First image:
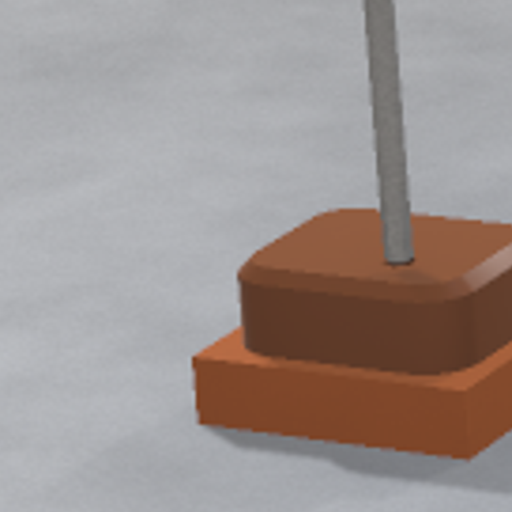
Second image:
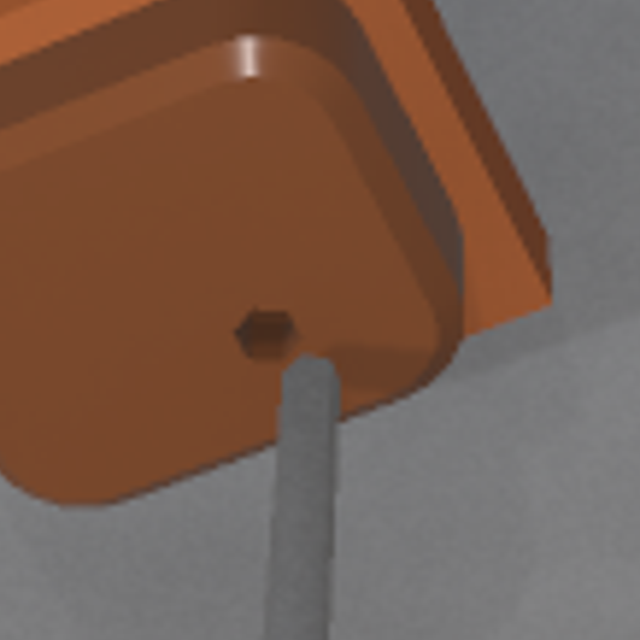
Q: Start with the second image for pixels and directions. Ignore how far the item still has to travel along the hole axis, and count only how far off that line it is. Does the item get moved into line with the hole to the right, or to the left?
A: left
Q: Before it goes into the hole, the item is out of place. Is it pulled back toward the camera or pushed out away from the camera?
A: Pushed out
